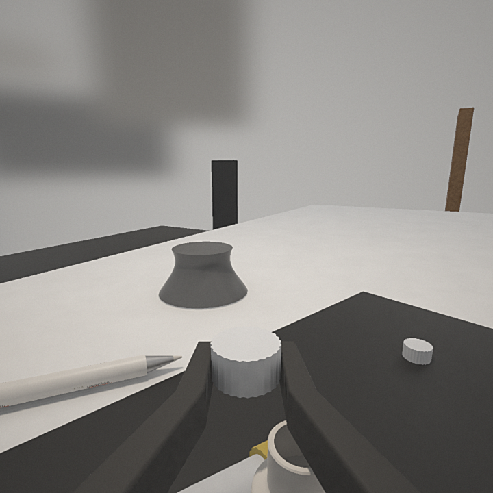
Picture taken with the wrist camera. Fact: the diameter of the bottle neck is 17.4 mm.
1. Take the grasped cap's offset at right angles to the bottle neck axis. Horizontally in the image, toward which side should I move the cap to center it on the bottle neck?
The right.

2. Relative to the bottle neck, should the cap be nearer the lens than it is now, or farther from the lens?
Nearer
